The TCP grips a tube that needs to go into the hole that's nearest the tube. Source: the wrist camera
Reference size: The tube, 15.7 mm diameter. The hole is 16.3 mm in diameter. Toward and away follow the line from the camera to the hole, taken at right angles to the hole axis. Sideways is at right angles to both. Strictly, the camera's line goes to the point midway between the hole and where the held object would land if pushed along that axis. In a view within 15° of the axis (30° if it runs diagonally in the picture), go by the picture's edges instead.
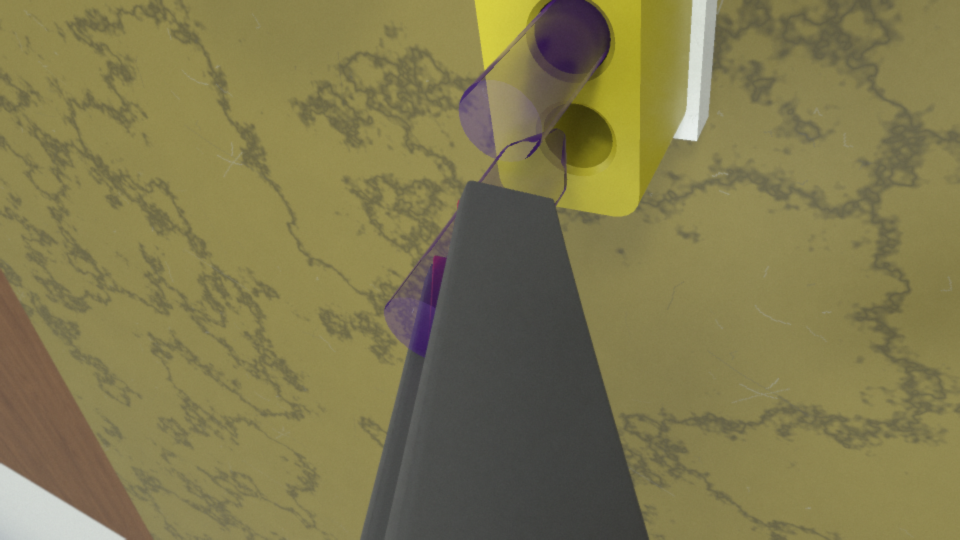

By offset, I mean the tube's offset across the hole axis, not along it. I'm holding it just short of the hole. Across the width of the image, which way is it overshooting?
To the left.

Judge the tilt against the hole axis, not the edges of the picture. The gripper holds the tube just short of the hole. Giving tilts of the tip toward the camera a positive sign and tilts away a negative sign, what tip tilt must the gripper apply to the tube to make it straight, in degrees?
-2°

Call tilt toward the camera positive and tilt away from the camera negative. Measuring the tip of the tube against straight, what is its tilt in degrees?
+2°

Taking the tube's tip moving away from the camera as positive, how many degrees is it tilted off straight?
-2°
